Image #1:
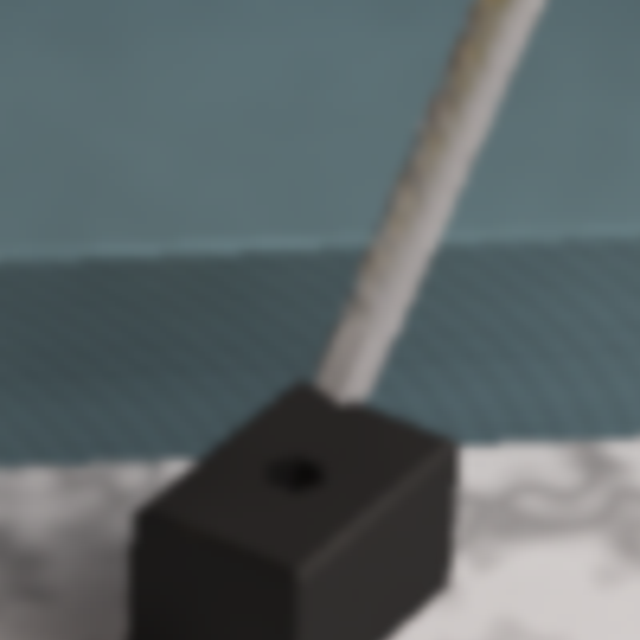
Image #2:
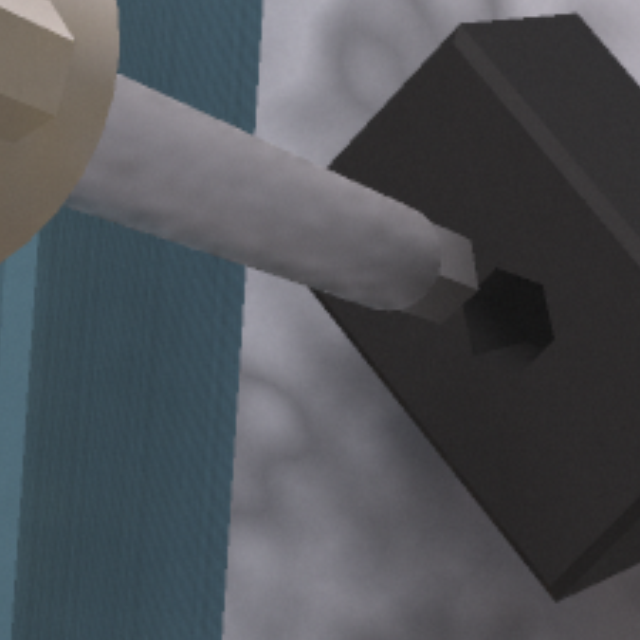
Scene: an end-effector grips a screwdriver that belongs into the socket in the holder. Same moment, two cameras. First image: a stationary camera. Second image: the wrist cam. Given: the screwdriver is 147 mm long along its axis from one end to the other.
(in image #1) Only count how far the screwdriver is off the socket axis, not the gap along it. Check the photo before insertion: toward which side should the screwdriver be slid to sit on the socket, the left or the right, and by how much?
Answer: The left, 4 mm
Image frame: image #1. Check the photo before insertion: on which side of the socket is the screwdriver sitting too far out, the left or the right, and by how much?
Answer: The right, 4 mm
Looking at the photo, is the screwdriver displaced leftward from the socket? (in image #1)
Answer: No
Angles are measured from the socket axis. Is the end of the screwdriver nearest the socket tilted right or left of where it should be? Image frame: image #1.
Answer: left
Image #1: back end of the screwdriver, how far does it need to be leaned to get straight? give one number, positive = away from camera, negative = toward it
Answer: +9°
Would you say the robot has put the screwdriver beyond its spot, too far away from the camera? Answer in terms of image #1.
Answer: Yes
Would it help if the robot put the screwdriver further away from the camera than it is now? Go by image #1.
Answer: No
